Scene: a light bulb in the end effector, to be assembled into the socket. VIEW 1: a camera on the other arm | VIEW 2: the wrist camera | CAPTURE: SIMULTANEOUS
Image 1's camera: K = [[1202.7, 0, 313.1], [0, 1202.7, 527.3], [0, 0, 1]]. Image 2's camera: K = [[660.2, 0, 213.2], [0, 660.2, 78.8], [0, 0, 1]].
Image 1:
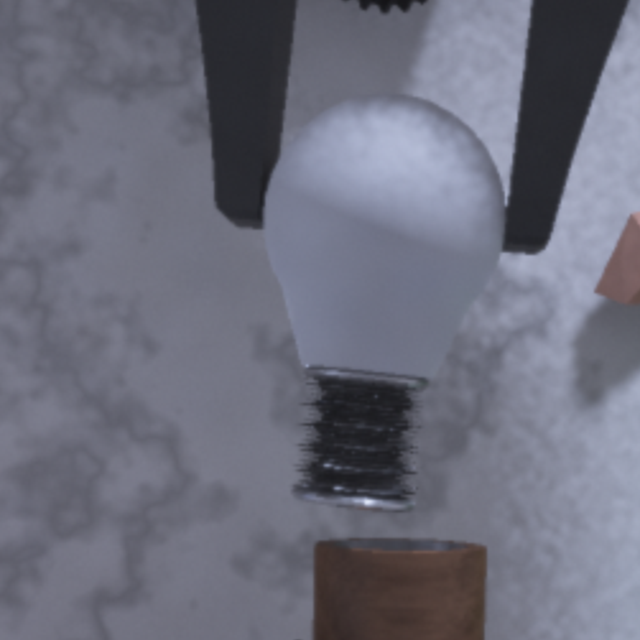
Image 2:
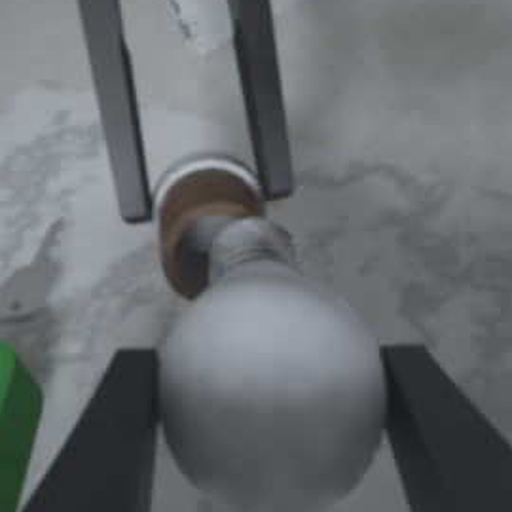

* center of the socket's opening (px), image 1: [400, 544]
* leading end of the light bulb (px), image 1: [352, 503]
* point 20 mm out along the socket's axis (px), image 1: [403, 392]
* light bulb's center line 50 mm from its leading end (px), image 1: [396, 109]
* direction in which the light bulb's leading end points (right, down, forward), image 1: [-0.11, 0.99, 0.11]
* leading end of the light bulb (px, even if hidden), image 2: [253, 255]
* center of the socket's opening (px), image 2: [218, 256]
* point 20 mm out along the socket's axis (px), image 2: [230, 317]
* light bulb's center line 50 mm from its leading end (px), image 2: [280, 470]
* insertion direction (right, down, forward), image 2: [-0.10, -0.26, 0.96]
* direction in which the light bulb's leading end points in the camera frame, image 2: [0.00, -0.24, 0.97]
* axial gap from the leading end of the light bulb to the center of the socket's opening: 0.55 cm
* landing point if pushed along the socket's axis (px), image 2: [249, 241]
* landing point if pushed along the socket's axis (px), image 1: [351, 545]
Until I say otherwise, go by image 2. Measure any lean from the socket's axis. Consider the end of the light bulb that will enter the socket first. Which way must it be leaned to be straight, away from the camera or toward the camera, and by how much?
Toward the camera, 3°
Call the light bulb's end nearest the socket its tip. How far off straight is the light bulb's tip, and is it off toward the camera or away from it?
3°, away from the camera
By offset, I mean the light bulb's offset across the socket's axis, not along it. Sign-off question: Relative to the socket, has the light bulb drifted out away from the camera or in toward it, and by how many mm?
In toward the camera, 1.3 mm
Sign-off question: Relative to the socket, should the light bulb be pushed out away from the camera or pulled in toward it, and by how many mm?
Out away from the camera, 1.3 mm
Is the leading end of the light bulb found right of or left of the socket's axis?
right
